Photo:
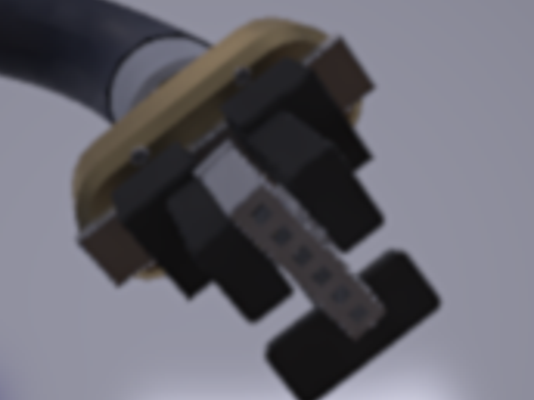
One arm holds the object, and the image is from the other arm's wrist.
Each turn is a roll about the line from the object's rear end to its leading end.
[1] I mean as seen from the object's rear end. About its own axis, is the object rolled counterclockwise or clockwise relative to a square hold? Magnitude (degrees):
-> Clockwise, 6 deg
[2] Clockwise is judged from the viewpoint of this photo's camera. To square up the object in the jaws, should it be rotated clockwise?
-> Yes
